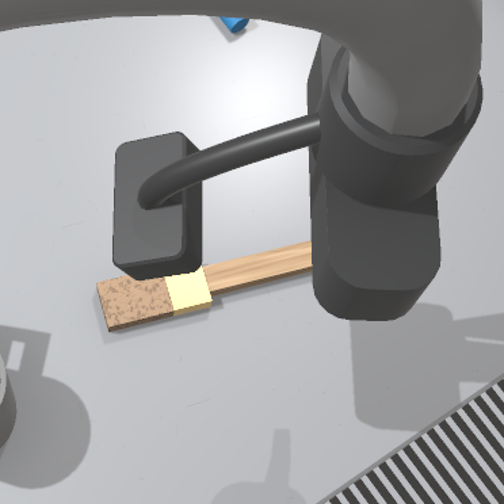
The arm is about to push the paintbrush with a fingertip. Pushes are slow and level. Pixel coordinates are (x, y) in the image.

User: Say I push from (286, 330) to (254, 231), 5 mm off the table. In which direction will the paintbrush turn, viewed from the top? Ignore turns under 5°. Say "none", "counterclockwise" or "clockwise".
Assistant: counterclockwise
